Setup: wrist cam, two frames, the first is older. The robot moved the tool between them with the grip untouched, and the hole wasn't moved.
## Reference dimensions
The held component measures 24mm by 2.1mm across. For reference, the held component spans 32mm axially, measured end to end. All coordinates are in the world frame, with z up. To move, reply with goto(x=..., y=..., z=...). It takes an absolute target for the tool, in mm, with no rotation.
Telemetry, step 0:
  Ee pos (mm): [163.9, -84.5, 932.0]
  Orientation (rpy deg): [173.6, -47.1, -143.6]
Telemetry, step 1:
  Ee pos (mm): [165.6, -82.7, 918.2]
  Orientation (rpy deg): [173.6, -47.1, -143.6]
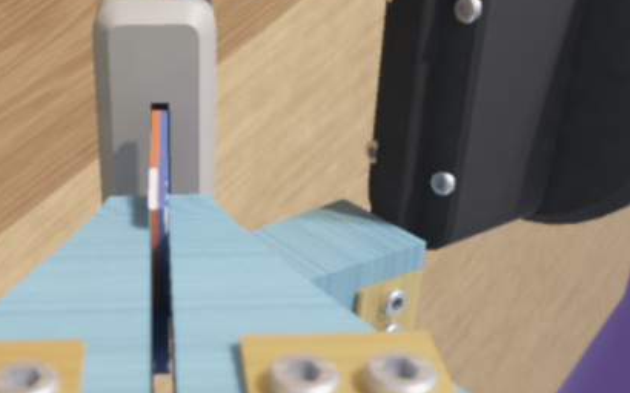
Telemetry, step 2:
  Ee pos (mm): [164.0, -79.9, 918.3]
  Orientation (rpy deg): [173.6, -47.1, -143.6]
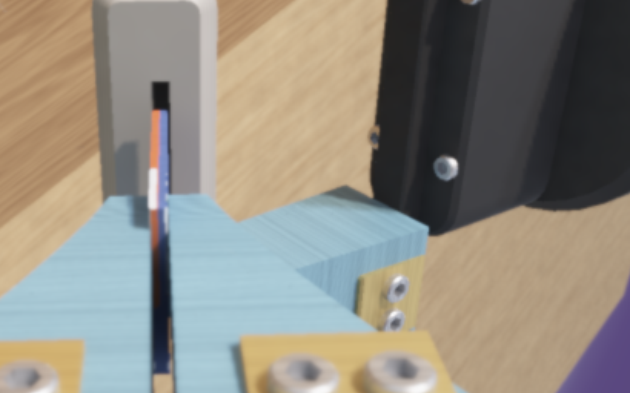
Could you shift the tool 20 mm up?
goto(x=164.0, y=-79.9, z=938.3)
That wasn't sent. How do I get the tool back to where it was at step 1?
goto(x=165.6, y=-82.7, z=918.2)
